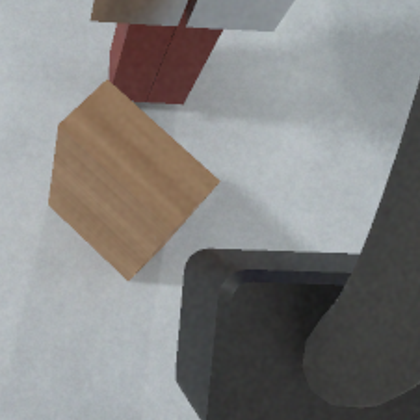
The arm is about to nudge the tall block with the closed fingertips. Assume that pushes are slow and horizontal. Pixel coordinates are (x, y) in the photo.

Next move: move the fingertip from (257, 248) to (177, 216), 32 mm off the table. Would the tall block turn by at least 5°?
No
